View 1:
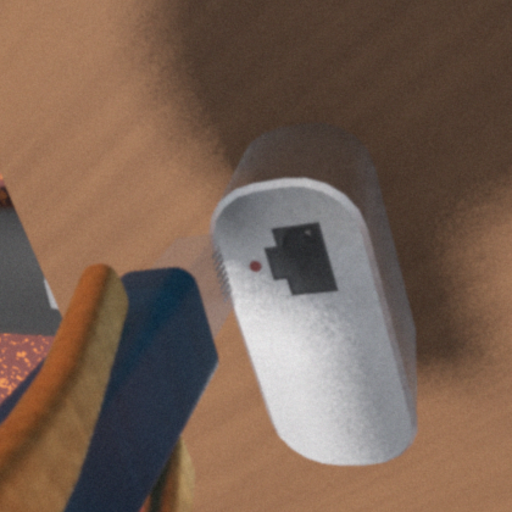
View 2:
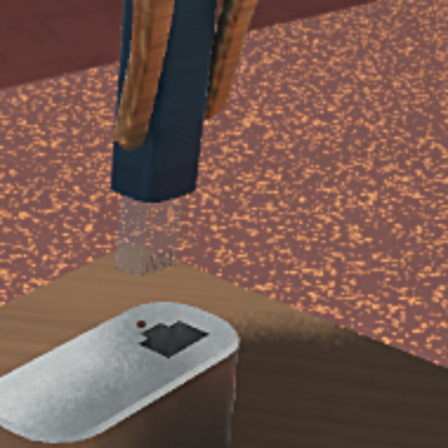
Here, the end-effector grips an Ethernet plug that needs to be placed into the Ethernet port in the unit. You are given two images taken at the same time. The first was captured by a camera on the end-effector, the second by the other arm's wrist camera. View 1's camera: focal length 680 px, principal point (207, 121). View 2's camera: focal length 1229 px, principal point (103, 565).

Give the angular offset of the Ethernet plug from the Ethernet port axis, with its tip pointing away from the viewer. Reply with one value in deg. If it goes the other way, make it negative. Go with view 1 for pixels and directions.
5

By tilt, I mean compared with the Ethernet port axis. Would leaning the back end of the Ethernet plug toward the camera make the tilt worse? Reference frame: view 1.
Yes

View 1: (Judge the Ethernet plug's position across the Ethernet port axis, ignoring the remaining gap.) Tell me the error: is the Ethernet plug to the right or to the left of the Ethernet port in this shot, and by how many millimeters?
To the left, 14 millimeters

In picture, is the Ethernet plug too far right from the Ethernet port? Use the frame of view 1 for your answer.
No

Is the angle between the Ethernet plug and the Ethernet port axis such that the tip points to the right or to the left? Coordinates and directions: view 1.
Right

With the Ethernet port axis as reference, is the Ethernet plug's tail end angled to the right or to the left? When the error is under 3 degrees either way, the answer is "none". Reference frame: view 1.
Left
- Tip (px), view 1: (206, 269)
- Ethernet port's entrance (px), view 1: (304, 259)
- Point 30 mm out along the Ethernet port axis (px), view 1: (271, 395)
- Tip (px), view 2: (146, 266)
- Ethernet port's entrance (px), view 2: (174, 339)
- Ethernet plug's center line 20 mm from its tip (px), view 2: (155, 165)
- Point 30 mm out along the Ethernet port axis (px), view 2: (182, 192)
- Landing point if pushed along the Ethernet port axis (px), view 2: (144, 307)
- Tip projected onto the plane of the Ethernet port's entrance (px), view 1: (221, 238)

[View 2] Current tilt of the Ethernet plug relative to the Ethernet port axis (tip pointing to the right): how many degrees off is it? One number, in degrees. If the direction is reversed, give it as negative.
-3

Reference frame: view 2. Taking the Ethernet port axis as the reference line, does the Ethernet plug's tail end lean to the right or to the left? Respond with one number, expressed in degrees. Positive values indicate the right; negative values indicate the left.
3
